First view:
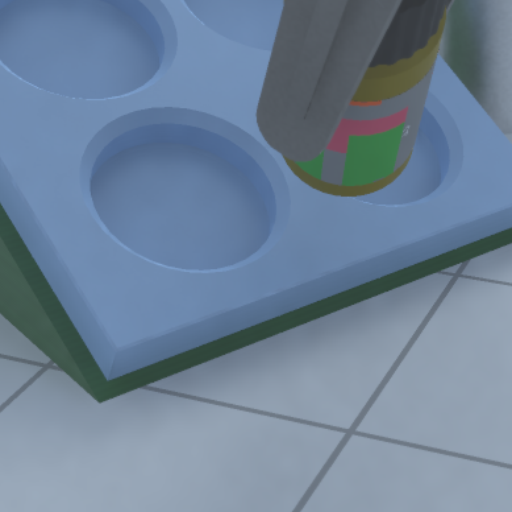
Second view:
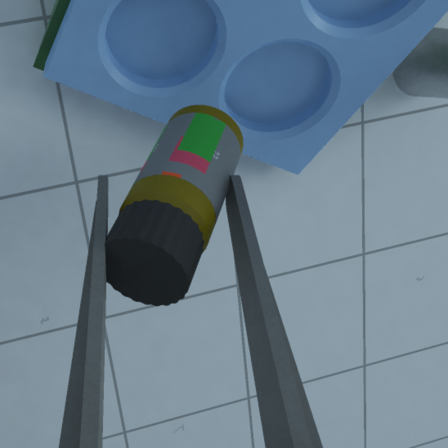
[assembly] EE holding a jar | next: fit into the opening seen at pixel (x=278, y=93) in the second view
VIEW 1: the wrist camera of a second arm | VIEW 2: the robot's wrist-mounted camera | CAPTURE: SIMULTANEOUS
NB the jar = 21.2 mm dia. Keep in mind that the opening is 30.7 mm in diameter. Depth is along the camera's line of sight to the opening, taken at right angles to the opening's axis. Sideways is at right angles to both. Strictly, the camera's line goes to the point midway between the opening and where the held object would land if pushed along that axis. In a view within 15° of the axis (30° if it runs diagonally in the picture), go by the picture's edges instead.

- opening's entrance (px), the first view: [371, 130]
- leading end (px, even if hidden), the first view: [345, 140]
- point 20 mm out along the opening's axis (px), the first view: [408, 48]
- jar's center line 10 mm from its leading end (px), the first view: [349, 109]
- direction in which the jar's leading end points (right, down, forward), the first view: [-0.07, 0.35, 0.94]
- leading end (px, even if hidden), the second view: [205, 135]
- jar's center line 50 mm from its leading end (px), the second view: [145, 266]
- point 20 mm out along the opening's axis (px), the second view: [293, 136]
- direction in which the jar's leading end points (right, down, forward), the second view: [0.35, -0.64, 0.68]
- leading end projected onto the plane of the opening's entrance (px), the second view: [199, 99]
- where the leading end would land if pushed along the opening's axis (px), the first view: [316, 207]
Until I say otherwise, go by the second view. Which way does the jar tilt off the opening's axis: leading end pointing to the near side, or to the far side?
far side
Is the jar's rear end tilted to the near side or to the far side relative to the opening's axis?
near side
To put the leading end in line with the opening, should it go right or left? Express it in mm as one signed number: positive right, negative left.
22.0
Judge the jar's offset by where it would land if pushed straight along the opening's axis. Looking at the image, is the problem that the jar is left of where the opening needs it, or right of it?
It's left of it.
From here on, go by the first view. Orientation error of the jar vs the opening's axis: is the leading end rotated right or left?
right
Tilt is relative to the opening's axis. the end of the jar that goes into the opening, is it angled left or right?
right
